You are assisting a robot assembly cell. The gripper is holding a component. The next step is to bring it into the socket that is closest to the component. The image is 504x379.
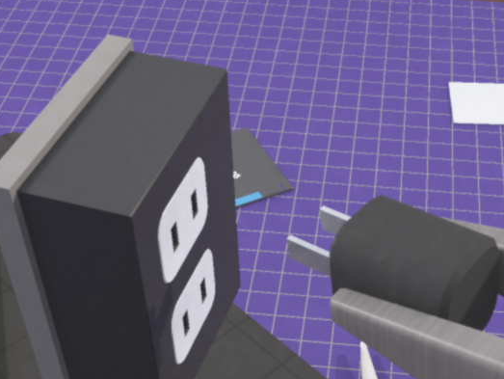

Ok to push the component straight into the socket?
Not yet. Tilt the component's rear end 9° toward the top of the picture and 20° to the far side, pivoting on its leading end. Shift the component 3.8 mm toward the bottom of the picture and 3.7 mm to the far side. Then guide it straight in.
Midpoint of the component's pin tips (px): [305, 231]
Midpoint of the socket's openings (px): [184, 220]
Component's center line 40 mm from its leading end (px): [448, 293]
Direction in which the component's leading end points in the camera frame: [-0.79, -0.35, 0.50]
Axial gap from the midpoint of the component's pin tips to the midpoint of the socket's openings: 31.7 mm
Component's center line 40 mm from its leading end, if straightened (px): [469, 267]
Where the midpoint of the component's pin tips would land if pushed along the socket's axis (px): [183, 204]
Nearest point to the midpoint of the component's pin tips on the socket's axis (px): [305, 247]
